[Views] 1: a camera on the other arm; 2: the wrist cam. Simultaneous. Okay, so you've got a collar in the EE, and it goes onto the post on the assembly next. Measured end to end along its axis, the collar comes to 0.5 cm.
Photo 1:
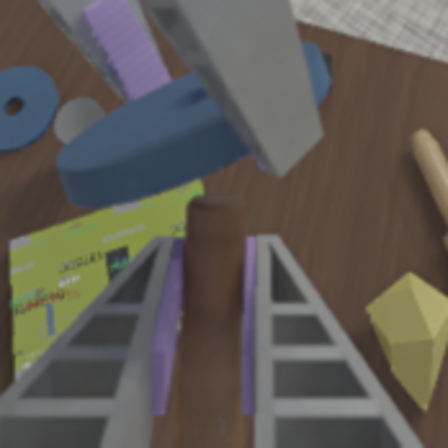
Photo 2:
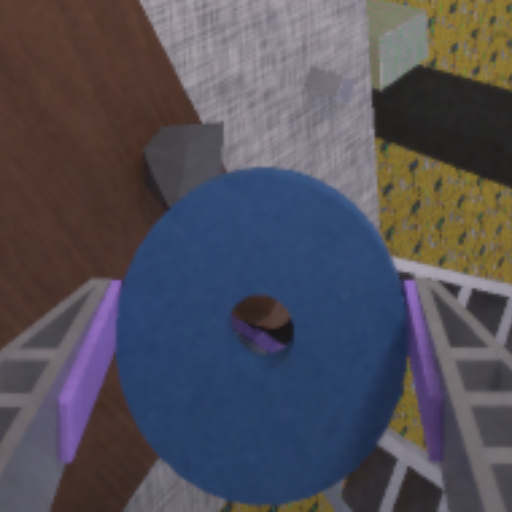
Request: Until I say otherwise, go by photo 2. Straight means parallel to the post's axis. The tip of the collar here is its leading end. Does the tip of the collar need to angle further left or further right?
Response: Further left
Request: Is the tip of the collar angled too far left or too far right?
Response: Too far right
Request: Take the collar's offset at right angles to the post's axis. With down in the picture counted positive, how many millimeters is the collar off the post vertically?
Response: 5 mm
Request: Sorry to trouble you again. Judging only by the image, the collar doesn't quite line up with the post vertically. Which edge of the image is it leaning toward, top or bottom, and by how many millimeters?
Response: Bottom, 5 mm
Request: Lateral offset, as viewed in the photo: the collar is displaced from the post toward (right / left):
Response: Right
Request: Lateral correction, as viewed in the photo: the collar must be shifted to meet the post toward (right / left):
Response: Left
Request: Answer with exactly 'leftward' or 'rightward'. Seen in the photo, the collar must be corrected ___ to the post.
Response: leftward
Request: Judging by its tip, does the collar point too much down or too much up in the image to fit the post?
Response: up
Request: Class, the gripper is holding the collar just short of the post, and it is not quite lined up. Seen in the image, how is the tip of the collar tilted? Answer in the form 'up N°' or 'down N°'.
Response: up 23.8°
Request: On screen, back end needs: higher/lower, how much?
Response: Higher, 23.8°
